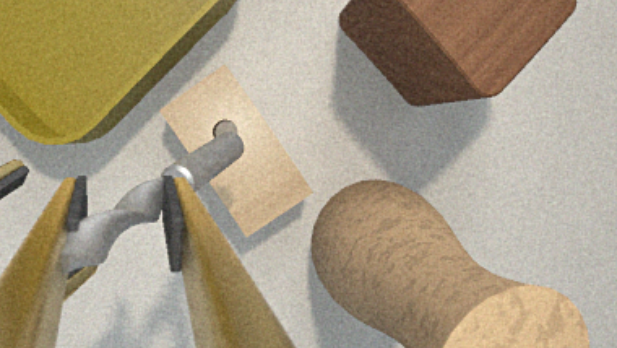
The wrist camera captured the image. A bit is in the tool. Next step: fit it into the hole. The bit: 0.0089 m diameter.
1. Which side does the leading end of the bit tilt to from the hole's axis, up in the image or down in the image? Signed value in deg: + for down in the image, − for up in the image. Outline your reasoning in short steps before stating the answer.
Leading end at [230, 145]
50 mm back along its center line: [156, 196]
If it were straight, that would be at [226, 150]
The difference has a component of 48.7 px down in the image
At about 4.63 px/mm, that's 48.7 / 4.63 = 10.5 mm
Its tail end leans asin(10.5 / 50) = 12° that way, so its leading end points up in the image
So: -12
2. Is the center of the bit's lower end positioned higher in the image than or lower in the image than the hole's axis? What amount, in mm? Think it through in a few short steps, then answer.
Leading end at [230, 145], hole at [225, 132]
Gap along the axis ≈ 36.1 mm
Pushed straight in, it lands at [232, 143]
Its miss has a component of 11.1 px down in the image
Scale that way ≈ 2.79 px/mm
Offset = 11.1 / 2.79 = 4.0 mm
So: Lower, 4.0 mm
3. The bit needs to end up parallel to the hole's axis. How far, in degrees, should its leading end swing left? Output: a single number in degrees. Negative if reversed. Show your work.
Leading end at [230, 145]
50 mm back along its center line: [156, 196]
If it were straight, that would be at [226, 150]
The difference has a component of 71.1 px left
At about 4.61 px/mm, that's 71.1 / 4.61 = 15.4 mm
Its tail end leans asin(15.4 / 50) = 18° that way, so its leading end points right
So: 18
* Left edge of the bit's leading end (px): [219, 144]
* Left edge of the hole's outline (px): [212, 132]
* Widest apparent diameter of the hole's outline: 25 px
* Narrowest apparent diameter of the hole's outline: 25 px
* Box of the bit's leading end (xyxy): [219, 134, 242, 157]
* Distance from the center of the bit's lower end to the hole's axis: 4.8 mm
